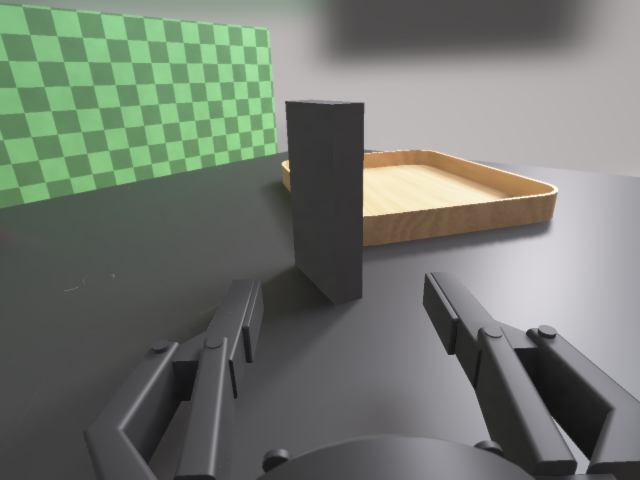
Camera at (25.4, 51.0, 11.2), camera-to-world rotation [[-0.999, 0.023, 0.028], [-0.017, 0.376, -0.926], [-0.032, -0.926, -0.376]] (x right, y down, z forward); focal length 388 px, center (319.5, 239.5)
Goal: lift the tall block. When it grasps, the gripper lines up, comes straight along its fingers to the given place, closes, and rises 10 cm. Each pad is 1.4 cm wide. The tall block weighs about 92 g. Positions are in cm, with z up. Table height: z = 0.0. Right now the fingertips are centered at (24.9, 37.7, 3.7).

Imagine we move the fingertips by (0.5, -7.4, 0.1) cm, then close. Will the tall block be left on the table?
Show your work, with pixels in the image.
Open fingertips: (273, 227) and (384, 223)
Their height above the table: 3.8 cm
Way in: clear.
The fingers overlap it by 2.5 cm from their tips.
Width at the pads: 2.4 cm
Once gripped, the pads press on it head-on.
Weight: about 92 g
Center of mass: (323, 198)
The pads can hold that.
Answer: No

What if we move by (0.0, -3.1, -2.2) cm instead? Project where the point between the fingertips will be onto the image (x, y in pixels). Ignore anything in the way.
(341, 300)
